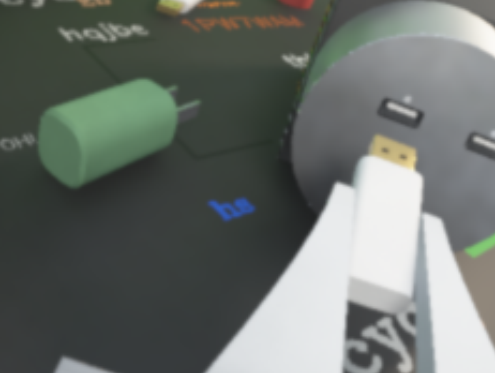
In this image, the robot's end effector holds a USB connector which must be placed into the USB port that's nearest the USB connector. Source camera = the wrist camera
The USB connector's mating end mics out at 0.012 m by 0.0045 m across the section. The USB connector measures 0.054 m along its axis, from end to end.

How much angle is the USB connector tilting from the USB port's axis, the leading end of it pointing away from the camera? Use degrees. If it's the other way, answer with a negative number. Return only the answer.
-8
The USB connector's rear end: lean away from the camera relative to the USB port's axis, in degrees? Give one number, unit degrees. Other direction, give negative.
8
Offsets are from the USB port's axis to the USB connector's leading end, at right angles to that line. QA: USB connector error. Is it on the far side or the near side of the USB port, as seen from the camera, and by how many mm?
Near side, 2.4 mm
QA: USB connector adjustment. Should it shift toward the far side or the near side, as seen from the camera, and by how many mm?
Far side, 2.4 mm
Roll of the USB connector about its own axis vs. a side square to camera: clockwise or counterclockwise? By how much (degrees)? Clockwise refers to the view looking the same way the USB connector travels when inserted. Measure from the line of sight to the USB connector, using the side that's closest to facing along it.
16 degrees clockwise
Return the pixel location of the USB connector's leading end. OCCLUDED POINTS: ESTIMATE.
[392, 147]
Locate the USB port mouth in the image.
[400, 113]
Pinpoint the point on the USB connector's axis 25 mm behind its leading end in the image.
[384, 207]
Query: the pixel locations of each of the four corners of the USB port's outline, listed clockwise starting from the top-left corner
[385, 99], [422, 113], [415, 127], [379, 113]
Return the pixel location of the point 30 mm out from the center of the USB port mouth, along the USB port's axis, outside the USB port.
[401, 159]
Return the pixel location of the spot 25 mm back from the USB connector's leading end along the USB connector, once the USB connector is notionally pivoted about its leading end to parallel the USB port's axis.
[392, 195]
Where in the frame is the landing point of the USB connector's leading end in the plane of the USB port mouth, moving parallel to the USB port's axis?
[393, 106]
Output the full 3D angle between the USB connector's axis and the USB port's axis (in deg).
10
